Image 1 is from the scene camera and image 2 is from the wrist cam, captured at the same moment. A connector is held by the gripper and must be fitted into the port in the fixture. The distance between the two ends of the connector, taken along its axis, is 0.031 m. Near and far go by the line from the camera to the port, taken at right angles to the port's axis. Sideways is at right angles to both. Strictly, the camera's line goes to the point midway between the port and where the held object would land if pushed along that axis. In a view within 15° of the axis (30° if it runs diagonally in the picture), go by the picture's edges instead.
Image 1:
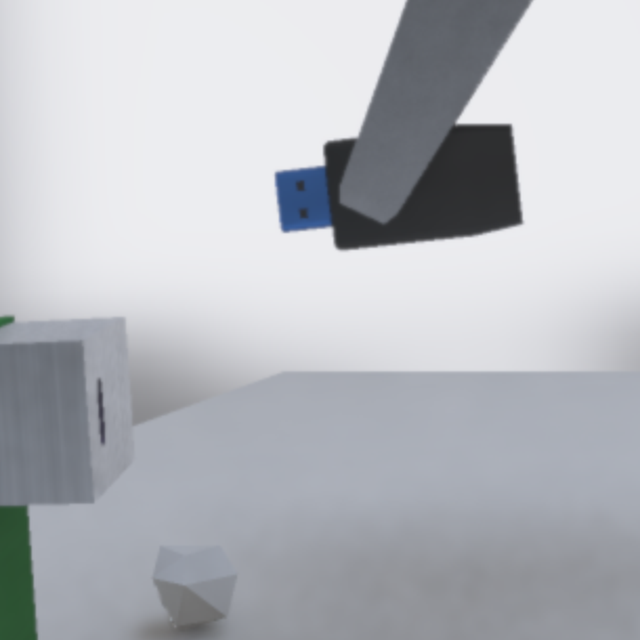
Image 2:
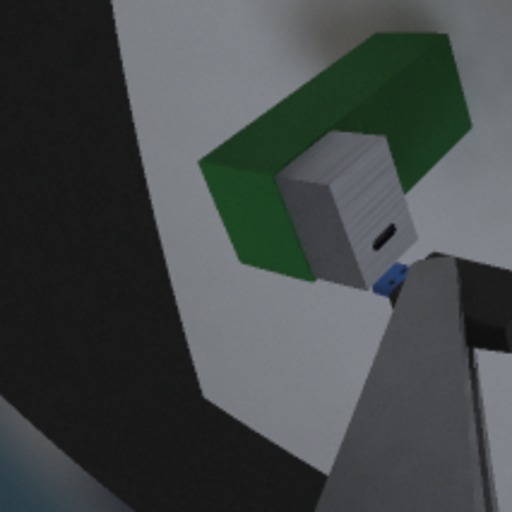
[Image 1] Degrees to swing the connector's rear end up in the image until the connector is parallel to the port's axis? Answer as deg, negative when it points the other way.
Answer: -3

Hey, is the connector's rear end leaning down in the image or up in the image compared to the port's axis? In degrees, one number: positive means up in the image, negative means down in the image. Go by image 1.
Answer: 3

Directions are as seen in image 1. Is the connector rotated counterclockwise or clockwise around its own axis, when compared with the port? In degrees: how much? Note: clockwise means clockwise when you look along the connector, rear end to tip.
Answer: 0°

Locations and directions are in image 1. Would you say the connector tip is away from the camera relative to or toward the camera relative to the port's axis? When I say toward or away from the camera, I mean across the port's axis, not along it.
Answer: away

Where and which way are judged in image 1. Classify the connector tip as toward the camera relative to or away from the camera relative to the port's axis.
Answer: away

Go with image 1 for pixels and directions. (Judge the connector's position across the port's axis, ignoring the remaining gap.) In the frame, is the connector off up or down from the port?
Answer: up

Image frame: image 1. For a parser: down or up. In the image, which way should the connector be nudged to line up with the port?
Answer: down
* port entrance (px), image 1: (101, 411)
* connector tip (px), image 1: (278, 202)
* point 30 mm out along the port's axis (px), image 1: (335, 403)
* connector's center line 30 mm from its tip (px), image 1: (509, 174)
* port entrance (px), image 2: (384, 237)
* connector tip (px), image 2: (385, 277)
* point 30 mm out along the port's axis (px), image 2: (497, 257)
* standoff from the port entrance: 23.3 mm
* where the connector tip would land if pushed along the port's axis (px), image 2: (295, 256)
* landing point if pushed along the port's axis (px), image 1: (107, 213)
